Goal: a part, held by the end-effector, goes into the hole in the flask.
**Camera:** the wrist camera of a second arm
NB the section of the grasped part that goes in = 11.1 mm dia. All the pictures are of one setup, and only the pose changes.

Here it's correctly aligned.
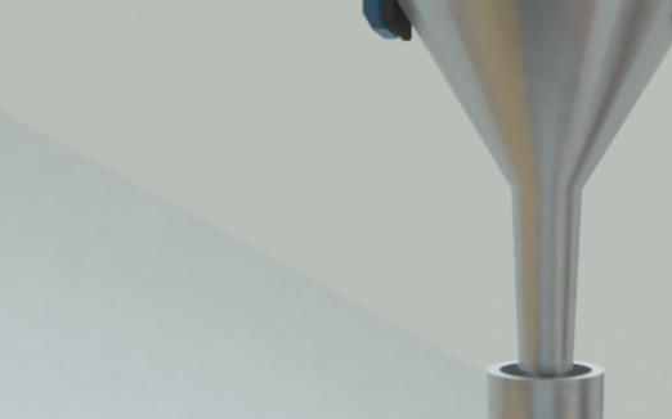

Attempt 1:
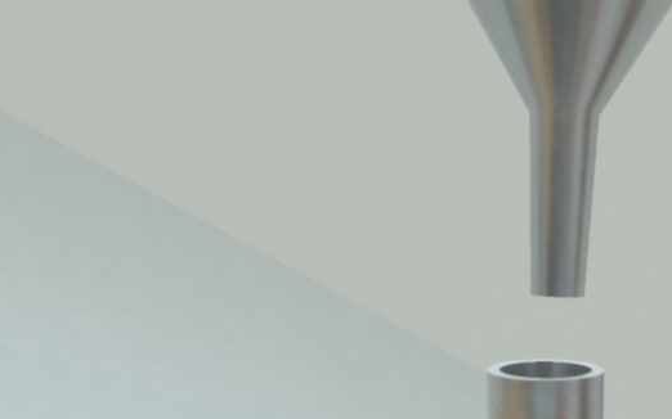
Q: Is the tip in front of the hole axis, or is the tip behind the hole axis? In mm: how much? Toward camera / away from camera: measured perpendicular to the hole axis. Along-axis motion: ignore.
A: Behind, 3.2 mm
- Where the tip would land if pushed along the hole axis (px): [556, 365]

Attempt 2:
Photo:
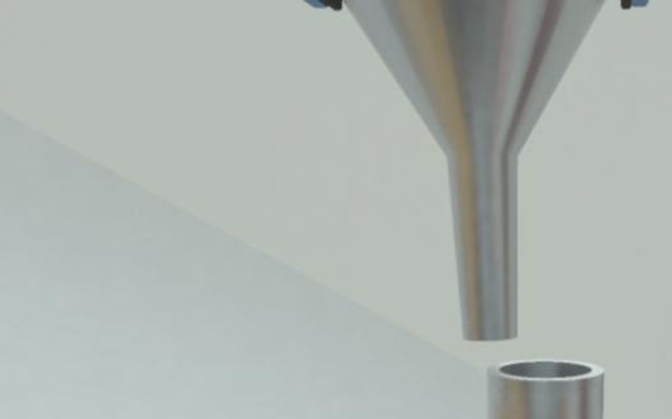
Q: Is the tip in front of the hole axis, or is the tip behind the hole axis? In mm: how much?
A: Behind, 1.8 mm
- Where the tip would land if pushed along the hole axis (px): [490, 367]

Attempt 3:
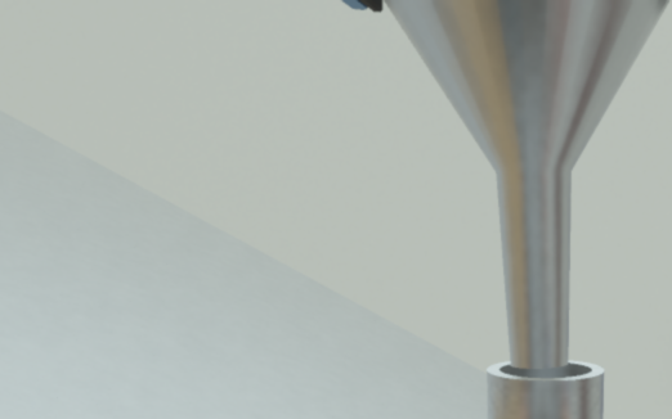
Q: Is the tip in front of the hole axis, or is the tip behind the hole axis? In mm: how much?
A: In front, 8.1 mm
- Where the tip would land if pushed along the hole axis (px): [539, 378]

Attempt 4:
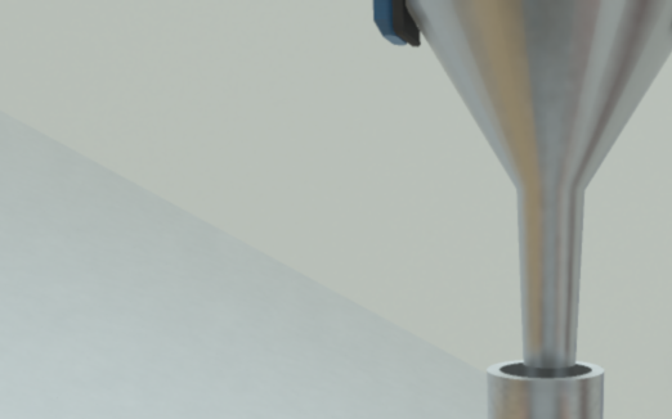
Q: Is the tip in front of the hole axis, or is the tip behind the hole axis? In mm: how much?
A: Behind, 4.6 mm
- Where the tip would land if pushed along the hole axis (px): [549, 364]

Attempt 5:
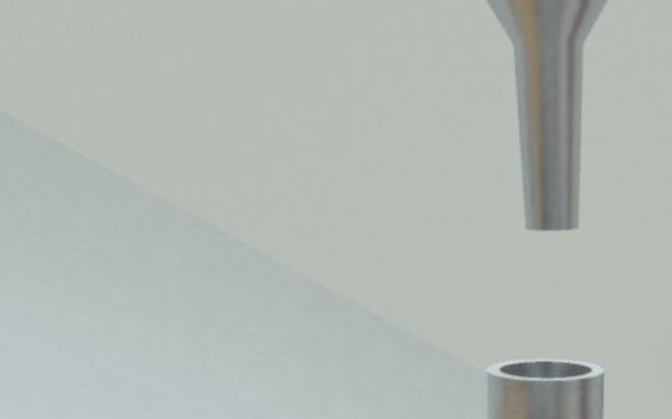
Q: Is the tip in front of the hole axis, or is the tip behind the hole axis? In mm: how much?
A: Behind, 7.4 mm
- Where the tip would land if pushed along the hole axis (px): [551, 361]
